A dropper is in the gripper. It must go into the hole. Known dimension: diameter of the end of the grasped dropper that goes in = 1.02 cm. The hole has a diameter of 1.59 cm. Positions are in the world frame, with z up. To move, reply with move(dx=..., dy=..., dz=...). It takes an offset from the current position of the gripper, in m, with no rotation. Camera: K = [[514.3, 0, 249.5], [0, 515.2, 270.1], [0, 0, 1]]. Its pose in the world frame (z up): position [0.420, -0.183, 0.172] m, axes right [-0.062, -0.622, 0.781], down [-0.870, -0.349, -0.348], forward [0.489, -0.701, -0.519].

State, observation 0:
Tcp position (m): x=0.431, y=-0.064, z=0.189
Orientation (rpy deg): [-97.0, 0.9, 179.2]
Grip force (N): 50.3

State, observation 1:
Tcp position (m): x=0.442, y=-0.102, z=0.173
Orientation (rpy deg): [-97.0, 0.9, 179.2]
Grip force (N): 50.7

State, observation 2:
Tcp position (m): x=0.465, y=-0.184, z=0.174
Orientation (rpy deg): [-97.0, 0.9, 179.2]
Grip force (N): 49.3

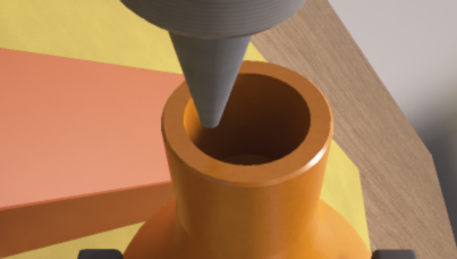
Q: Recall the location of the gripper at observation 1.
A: x=0.442, y=-0.102, z=0.173
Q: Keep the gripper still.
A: move(dx=0.000, dy=0.000, dz=0.000)
